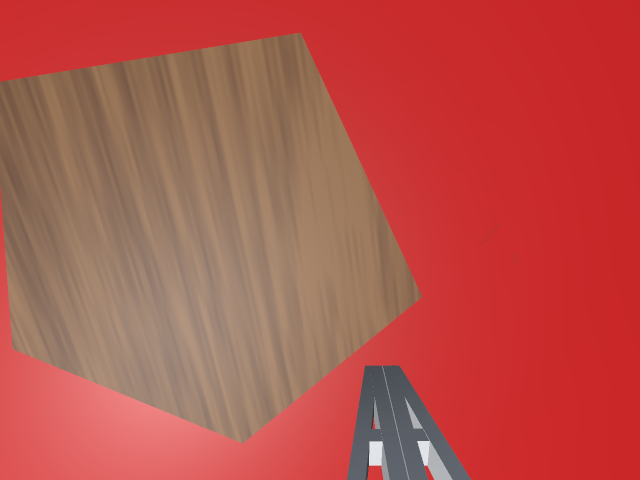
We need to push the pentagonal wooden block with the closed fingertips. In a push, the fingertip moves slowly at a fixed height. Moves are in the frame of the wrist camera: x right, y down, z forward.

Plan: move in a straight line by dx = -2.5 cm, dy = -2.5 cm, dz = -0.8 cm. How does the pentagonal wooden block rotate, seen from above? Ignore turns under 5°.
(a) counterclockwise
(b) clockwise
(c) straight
c

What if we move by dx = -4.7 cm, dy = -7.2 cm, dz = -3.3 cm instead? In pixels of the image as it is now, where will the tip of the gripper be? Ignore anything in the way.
(153, 41)

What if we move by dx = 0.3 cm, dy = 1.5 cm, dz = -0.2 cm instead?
(393, 435)
